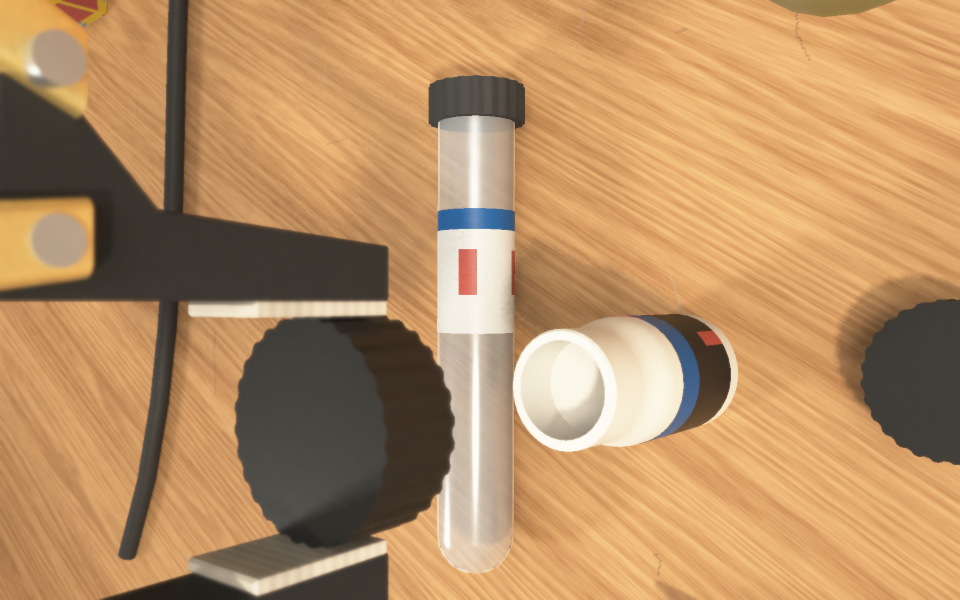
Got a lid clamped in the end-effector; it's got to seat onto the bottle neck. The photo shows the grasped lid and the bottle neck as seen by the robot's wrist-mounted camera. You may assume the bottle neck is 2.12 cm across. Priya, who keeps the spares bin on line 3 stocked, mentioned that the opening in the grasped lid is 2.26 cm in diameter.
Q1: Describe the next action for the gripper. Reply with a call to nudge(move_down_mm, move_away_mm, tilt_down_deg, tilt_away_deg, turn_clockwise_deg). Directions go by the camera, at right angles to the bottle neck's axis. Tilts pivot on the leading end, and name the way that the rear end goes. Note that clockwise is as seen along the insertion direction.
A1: nudge(0.1, 0.3, 0, 0, 0)
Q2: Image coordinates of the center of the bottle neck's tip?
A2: [561, 390]
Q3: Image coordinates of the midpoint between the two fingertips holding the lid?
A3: [352, 422]
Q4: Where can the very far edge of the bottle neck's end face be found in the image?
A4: [514, 397]
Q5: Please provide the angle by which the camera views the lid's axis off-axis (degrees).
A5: 46 deg
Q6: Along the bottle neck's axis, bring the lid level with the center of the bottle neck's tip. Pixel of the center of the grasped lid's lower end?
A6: [562, 389]
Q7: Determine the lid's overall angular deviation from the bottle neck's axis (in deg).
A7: 0 deg
